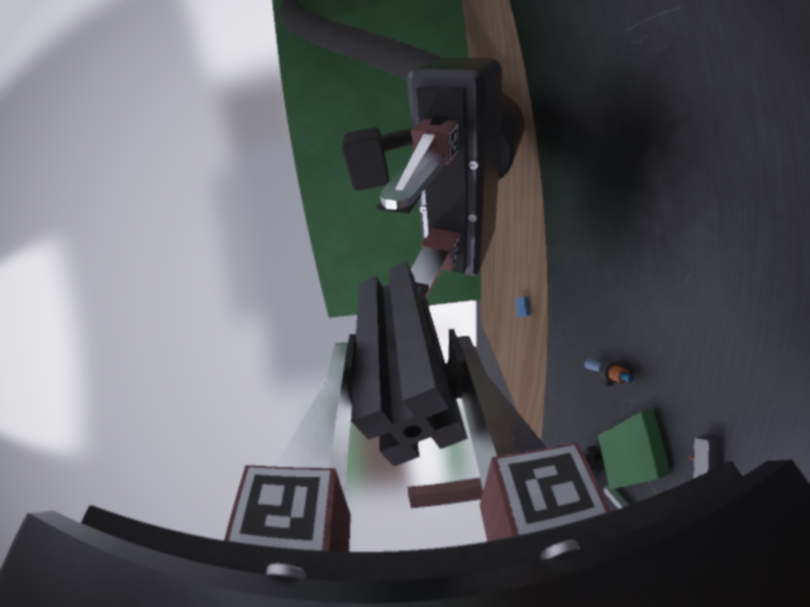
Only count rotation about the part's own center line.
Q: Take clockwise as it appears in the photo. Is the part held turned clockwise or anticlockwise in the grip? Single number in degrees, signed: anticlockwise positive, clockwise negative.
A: 25

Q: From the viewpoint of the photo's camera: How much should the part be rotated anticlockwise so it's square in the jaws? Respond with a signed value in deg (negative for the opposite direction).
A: -25

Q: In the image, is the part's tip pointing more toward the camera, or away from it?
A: away
